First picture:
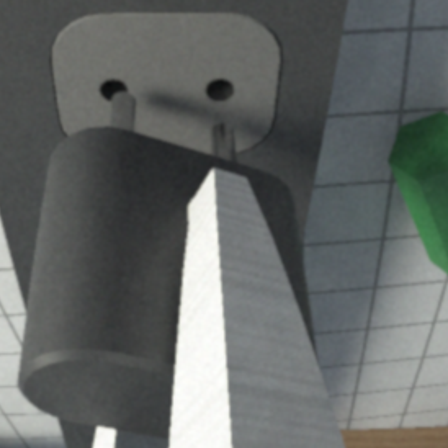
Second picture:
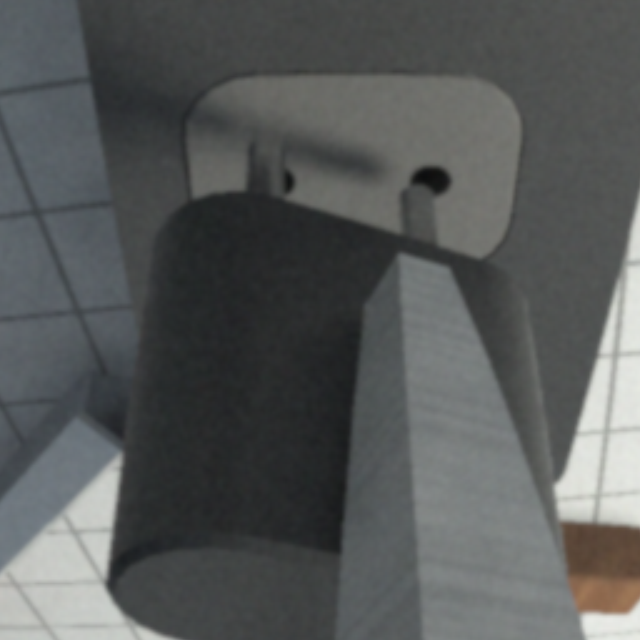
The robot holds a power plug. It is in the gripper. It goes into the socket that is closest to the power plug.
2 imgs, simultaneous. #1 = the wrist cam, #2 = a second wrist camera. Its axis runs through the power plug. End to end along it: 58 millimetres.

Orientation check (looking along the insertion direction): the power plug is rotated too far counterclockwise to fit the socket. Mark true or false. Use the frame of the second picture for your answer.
False
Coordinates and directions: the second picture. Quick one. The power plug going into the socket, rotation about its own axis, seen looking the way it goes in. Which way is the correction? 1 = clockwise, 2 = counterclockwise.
2
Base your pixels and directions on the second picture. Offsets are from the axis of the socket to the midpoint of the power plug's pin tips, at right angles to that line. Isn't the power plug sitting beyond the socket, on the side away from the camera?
No
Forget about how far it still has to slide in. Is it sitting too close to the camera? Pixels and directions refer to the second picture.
Yes
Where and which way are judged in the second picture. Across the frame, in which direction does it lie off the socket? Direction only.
left
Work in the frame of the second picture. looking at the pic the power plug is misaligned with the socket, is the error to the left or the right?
to the left
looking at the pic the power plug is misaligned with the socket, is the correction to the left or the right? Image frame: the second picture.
to the right
